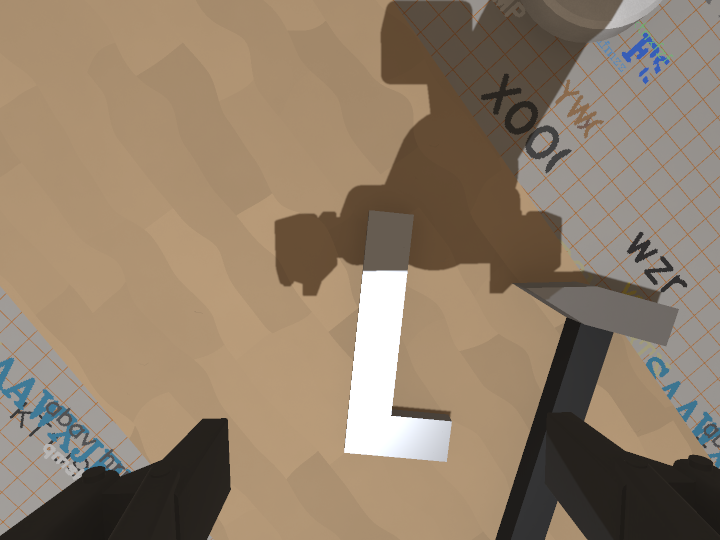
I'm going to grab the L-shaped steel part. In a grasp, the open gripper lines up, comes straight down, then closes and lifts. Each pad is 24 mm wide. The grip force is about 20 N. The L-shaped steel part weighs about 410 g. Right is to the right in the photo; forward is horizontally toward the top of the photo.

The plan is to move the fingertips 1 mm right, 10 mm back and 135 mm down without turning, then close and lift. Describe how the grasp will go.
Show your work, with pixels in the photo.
Open fingertips: (294, 356) and (450, 354)
Their height above the table: 6 mm
Way in: clear.
The fingers overlap it by 4 mm from their tips.
Width at the pads: 29 mm
Once gripped, the pads press on it head-on.
Weight: about 410 g
Center of mass: (385, 355), 7 mm horizontally from the middle of where it's gripped
The pads can hold that.
Answer: It's held firmly, and lifts cleanly.

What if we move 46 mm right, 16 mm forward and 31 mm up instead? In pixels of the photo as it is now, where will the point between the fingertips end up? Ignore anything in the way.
(591, 454)

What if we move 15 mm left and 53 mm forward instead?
(338, 282)

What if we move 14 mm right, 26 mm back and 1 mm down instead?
(430, 527)

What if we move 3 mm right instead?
(398, 451)
